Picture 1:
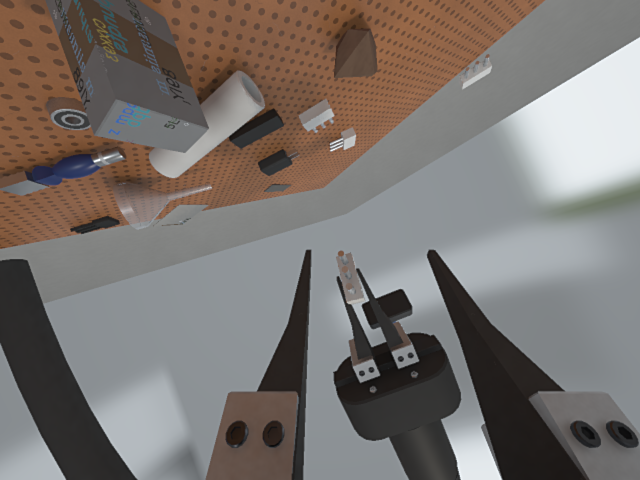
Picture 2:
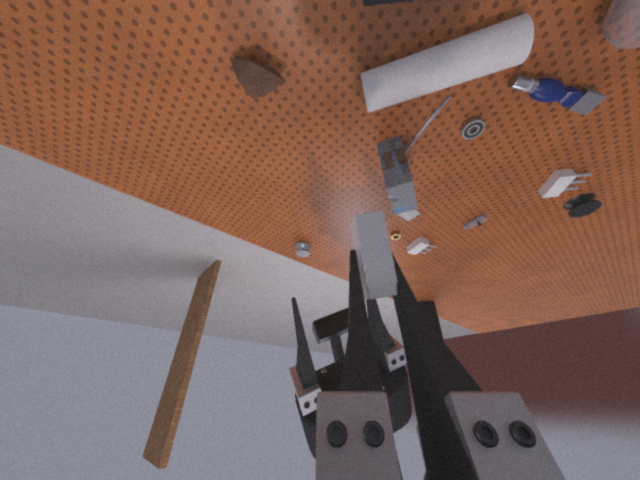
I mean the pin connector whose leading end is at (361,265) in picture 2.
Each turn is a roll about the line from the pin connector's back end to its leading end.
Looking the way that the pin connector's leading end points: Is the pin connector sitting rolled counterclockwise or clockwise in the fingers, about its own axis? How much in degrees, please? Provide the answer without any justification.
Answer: 8° counterclockwise
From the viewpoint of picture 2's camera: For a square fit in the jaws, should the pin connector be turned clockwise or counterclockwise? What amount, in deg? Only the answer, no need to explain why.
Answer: 8° clockwise
